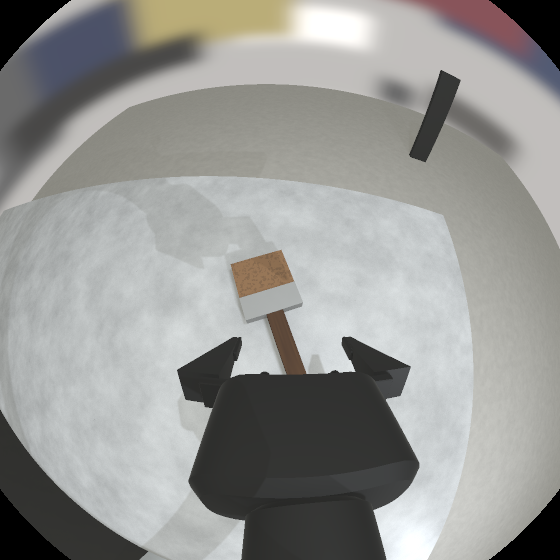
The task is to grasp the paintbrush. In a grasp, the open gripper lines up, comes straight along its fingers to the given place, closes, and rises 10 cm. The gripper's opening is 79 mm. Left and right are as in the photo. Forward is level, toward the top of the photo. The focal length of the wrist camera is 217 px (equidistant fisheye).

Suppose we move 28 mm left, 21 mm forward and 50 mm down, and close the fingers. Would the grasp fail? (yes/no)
no
